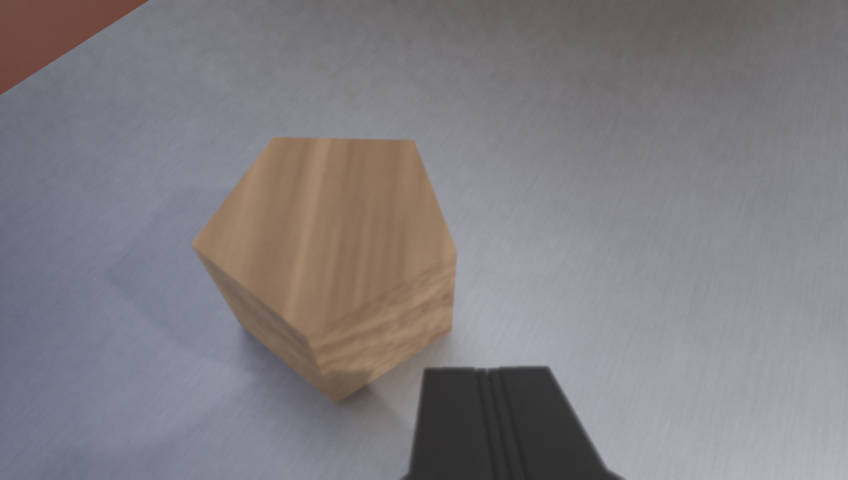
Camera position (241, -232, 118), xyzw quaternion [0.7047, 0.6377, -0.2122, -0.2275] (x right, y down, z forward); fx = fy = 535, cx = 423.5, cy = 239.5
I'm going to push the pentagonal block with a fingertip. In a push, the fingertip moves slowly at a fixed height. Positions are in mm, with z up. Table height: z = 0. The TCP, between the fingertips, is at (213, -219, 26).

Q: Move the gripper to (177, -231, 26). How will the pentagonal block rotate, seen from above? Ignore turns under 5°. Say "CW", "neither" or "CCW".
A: CCW
